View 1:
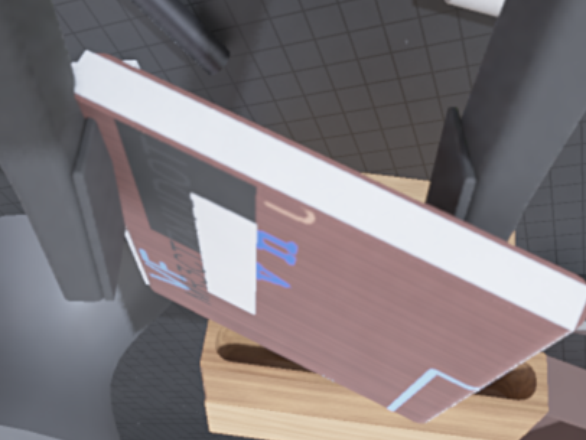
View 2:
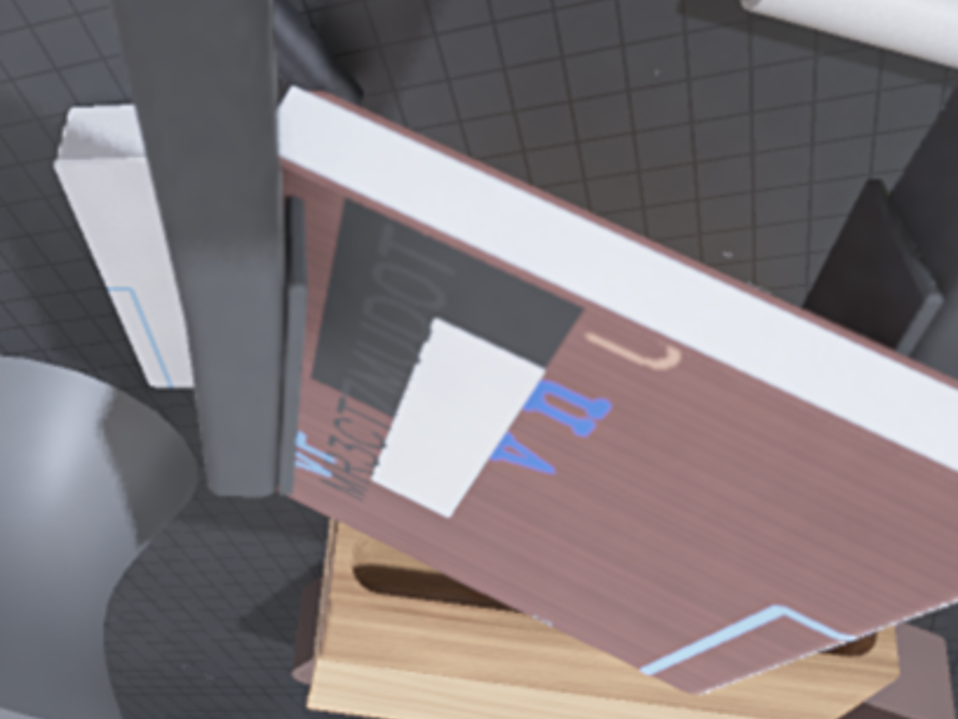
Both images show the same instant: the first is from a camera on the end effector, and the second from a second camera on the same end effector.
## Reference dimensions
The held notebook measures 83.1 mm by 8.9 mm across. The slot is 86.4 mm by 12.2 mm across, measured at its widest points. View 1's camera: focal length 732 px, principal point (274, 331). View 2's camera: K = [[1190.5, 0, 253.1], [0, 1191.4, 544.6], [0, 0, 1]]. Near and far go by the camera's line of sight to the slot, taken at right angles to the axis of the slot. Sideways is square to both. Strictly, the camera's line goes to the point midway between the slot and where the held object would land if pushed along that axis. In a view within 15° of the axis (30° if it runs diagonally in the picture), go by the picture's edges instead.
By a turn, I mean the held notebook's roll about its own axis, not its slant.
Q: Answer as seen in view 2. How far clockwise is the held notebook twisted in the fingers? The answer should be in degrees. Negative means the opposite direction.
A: 27
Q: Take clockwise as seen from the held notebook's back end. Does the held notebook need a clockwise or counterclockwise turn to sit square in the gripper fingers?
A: Counterclockwise
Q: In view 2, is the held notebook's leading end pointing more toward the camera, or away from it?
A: Away
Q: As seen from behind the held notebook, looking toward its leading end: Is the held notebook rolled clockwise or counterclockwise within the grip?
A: Clockwise
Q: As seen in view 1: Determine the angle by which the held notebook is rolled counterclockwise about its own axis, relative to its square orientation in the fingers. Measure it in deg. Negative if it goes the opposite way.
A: -27
